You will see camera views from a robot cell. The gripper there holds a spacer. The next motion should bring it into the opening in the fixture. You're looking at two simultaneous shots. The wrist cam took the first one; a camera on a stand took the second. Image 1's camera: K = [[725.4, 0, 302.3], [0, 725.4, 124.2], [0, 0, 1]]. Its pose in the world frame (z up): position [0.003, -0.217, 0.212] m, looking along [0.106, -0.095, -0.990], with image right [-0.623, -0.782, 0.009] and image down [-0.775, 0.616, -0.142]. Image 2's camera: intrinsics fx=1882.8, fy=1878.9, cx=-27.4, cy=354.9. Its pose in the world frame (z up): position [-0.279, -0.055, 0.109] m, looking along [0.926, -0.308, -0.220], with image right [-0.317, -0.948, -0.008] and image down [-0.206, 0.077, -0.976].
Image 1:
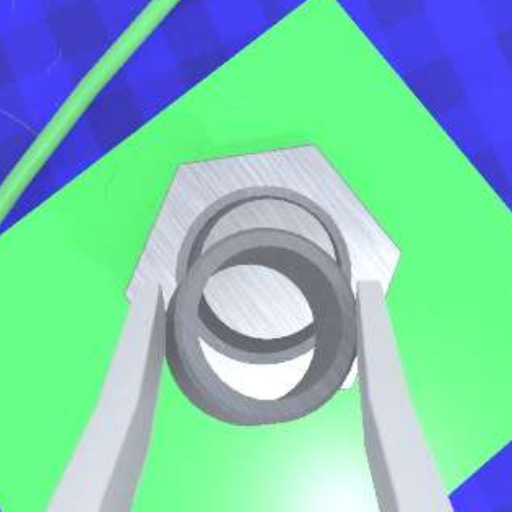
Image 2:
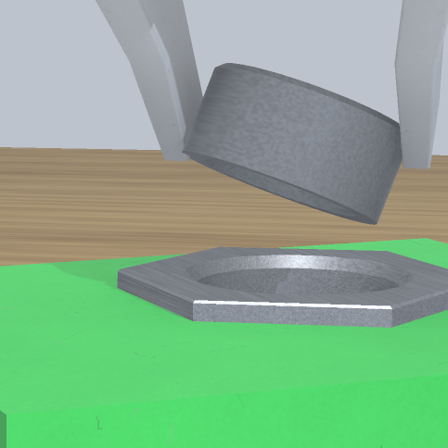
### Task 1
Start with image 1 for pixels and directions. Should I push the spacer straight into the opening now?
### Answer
No. Tilt the spacer's back end 17° left and 15° down in the image, pivoting on its leading end. Move the spacer 2 mm right and 10 mm up in the image. Then push it straight in.
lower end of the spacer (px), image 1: (250, 332)
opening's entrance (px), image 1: (263, 273)
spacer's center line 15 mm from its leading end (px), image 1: (271, 320)
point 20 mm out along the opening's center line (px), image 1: (258, 280)
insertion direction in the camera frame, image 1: [-0.01, 0.14, 0.99]
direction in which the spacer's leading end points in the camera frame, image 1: [-0.30, 0.39, 0.87]
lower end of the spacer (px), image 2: (278, 187)
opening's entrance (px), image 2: (297, 273)
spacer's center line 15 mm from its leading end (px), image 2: (312, 101)
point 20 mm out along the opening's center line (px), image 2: (301, 155)
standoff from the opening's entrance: 16 mm
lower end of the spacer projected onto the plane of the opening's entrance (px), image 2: (276, 283)
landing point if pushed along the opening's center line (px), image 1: (255, 321)
